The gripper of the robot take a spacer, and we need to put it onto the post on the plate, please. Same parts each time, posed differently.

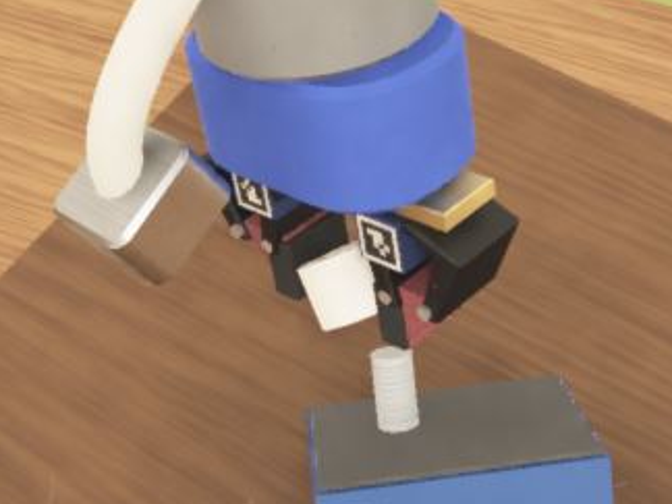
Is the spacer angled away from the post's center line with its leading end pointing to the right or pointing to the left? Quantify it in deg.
right, 17°

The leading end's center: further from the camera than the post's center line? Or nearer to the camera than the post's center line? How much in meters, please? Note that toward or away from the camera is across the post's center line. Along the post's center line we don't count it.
nearer, 0.0048 m

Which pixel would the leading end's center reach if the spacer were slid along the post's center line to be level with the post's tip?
[377, 359]

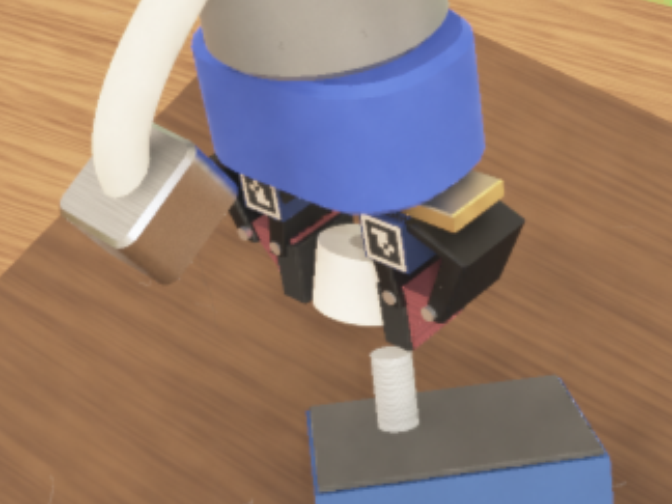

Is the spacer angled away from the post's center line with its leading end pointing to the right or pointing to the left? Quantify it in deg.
left, 11°

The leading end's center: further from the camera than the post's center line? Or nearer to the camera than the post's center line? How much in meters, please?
nearer, 0.0050 m

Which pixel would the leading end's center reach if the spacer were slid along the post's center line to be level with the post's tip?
[372, 359]

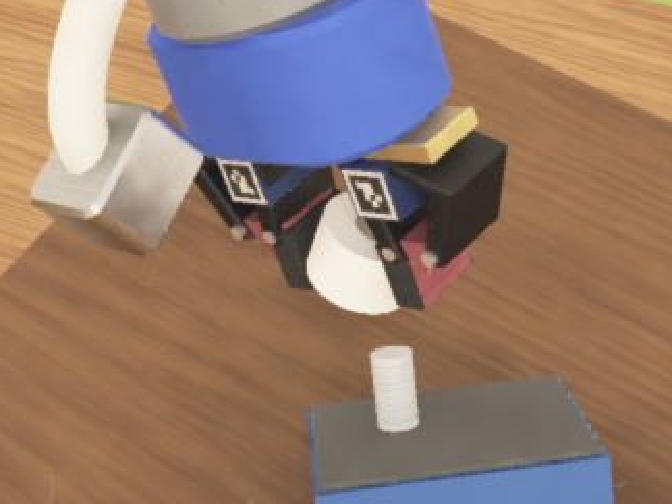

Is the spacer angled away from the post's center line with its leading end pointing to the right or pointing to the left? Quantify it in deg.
left, 21°

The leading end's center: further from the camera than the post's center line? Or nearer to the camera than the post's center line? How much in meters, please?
nearer, 0.0071 m

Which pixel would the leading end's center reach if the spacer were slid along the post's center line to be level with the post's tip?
[368, 362]
